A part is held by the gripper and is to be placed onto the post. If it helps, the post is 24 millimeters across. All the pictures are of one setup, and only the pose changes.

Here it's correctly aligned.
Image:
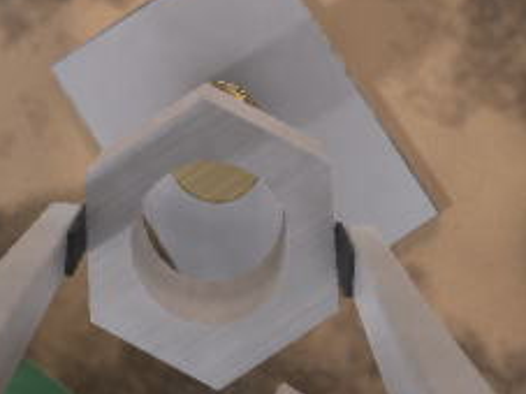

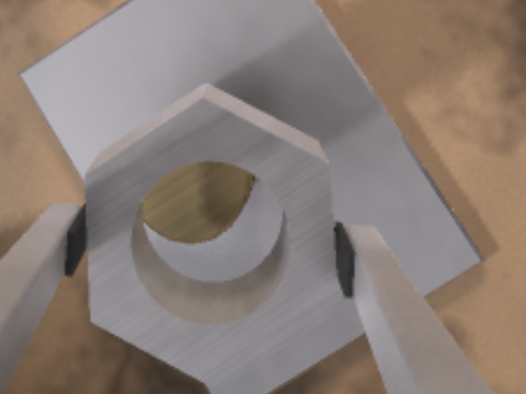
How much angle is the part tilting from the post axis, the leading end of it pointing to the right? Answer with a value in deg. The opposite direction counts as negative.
-6
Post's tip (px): x=187, y=180

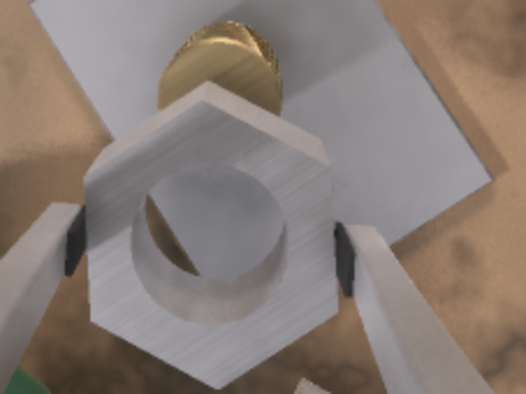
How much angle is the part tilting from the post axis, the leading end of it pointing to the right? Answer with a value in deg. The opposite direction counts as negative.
-1
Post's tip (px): x=219, y=100

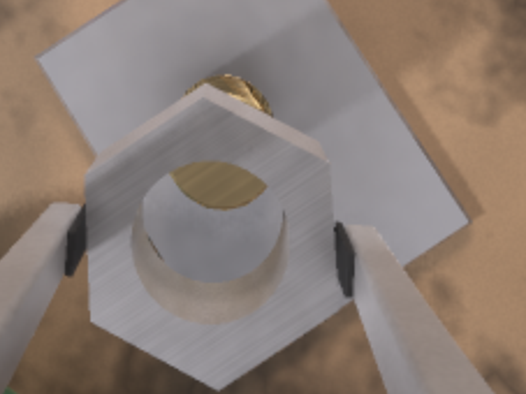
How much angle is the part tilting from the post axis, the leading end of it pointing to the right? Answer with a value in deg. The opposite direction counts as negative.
0
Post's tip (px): x=222, y=151

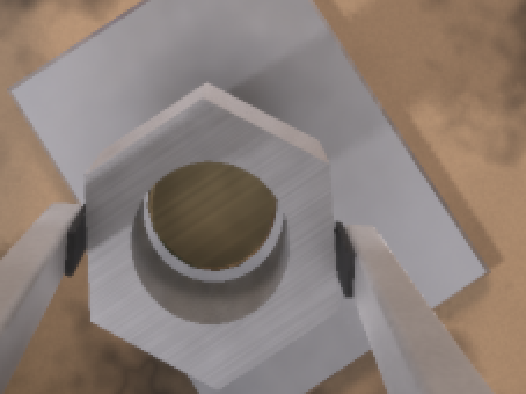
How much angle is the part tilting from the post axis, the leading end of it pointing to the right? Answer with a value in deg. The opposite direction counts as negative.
0
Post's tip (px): x=212, y=205

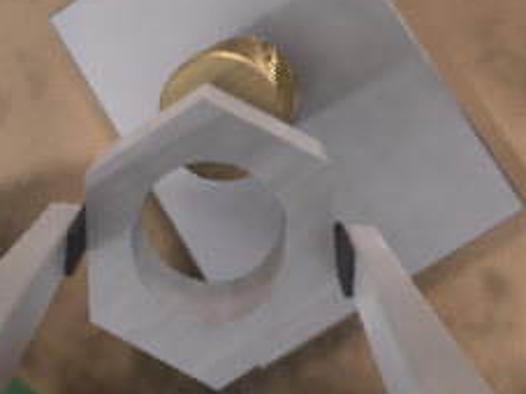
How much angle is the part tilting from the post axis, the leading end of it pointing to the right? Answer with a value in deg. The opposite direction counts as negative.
-8
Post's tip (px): x=219, y=116

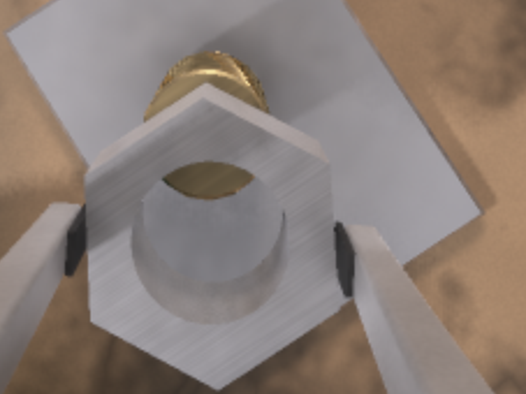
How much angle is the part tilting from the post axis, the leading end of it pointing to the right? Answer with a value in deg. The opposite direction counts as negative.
0
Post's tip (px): x=206, y=134
